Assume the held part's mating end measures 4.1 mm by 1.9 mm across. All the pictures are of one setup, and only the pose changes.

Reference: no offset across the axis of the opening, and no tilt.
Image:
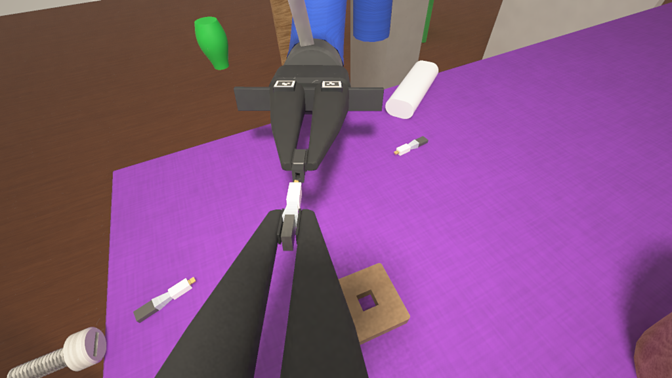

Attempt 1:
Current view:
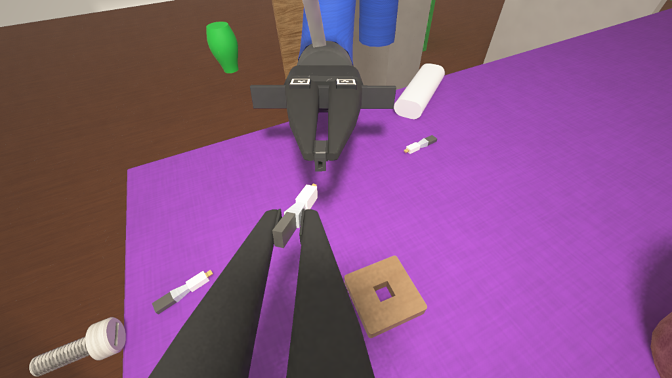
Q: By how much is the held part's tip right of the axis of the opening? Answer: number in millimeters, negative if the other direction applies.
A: -2
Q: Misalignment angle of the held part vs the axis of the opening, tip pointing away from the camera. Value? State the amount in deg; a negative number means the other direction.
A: 2
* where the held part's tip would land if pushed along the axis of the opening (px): (316, 172)

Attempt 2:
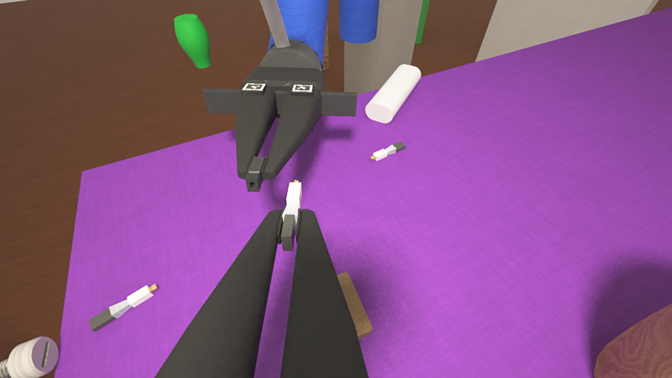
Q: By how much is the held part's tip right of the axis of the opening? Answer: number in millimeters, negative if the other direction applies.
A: 22
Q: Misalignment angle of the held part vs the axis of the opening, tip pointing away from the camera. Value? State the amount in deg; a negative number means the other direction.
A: 0
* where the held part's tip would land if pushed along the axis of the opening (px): (296, 182)

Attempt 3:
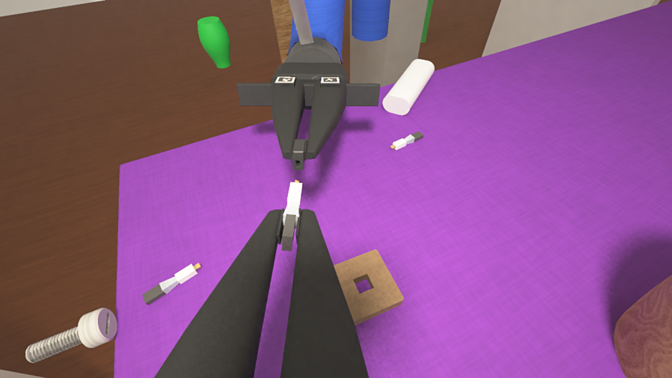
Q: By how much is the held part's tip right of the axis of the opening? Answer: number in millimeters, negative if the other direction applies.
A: 1
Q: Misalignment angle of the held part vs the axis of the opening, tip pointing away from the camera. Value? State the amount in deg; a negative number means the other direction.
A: 0
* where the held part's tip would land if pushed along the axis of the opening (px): (300, 162)

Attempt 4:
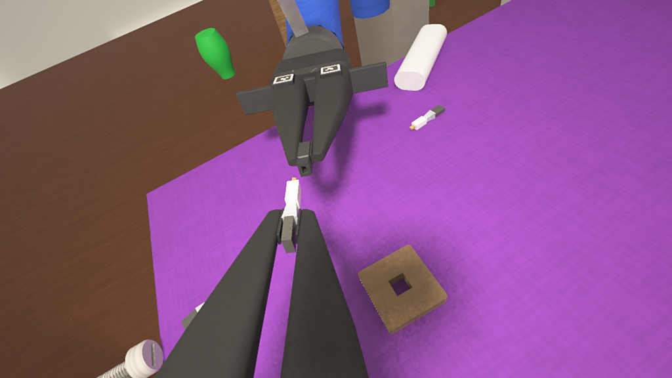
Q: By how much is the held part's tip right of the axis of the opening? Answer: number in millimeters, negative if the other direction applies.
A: -4
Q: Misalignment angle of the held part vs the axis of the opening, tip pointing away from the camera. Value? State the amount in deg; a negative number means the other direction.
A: -3
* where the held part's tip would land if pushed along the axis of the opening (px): (295, 174)

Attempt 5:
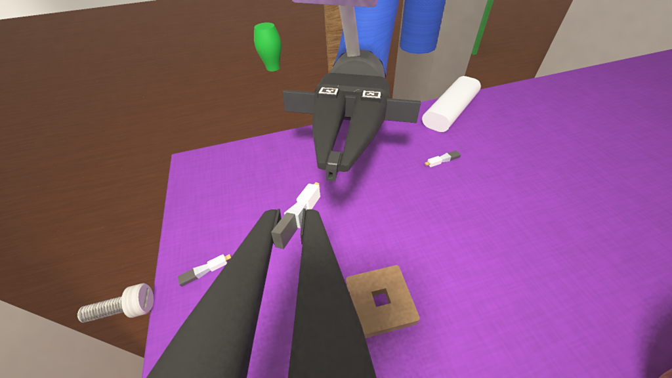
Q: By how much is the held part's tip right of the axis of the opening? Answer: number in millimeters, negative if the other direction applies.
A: -5
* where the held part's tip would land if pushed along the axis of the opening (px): (325, 161)

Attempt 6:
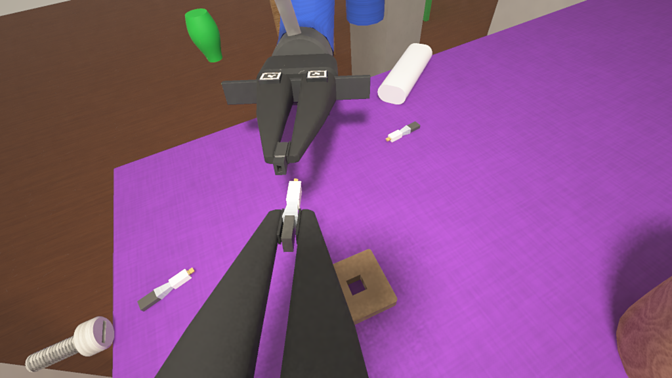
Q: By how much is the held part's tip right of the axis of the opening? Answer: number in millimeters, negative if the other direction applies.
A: 10
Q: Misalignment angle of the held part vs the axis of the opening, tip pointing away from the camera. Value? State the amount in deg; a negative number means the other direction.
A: 0
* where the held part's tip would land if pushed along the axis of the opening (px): (298, 166)

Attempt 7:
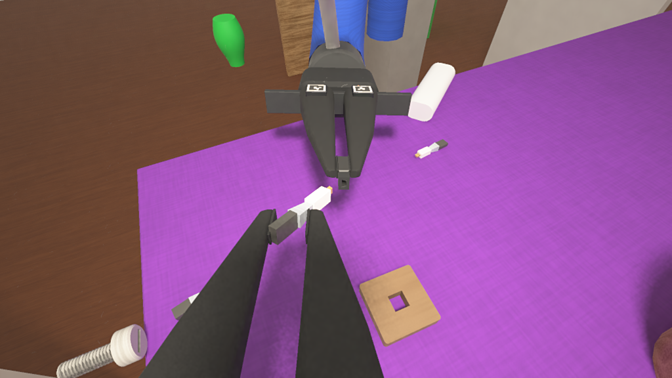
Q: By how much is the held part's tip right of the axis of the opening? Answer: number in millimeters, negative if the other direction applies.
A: -7
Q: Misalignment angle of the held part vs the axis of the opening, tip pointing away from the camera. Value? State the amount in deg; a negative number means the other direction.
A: 8
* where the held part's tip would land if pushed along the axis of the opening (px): (330, 176)
